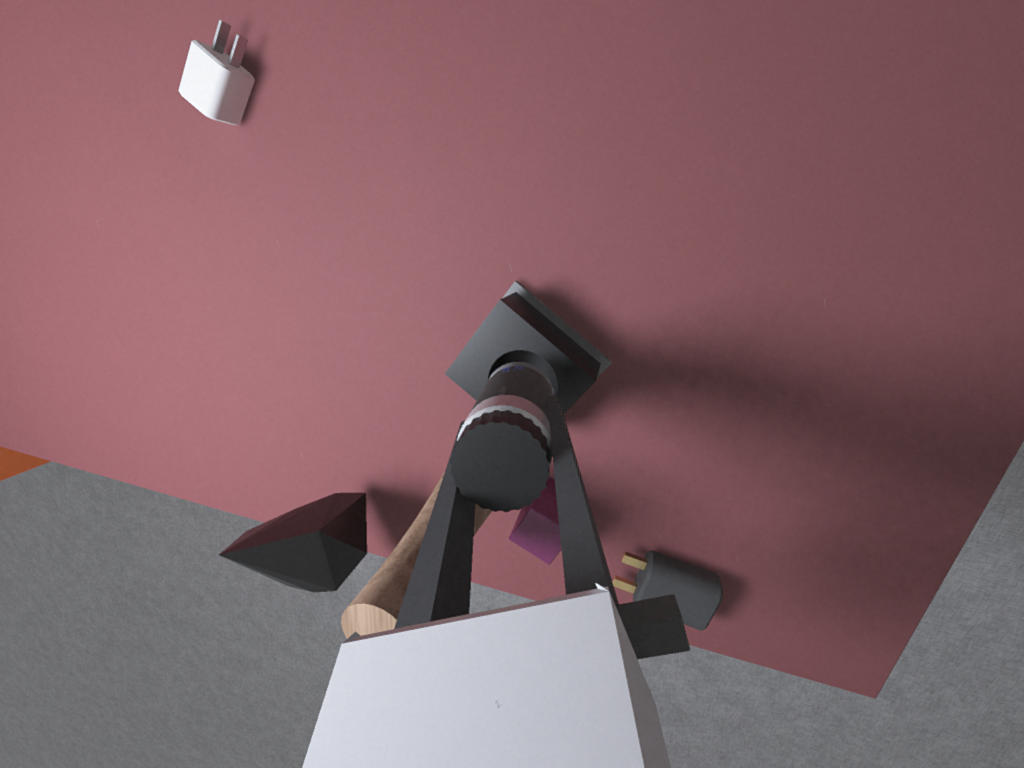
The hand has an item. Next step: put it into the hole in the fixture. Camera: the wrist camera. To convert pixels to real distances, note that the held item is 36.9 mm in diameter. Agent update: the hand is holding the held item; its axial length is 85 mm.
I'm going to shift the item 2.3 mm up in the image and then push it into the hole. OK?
No. Swing the item's rear end 10 degrees left and 3 degrees down in the image, pivoting on its leading end. Then make that move, and slide it straight in.
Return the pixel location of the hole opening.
(522, 385)
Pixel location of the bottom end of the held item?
(519, 394)
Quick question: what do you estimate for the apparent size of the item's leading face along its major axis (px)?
61 px
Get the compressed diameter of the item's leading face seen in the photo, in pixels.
57 px
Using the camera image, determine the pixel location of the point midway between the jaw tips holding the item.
(512, 415)
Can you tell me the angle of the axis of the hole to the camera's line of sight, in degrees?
24 degrees
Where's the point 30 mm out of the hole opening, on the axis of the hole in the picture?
(507, 404)
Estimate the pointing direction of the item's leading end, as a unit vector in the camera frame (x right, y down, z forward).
[0.10, -0.28, 0.95]
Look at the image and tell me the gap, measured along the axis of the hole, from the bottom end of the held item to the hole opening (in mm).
8.1 mm
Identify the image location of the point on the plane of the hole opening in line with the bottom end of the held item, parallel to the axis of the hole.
(523, 389)
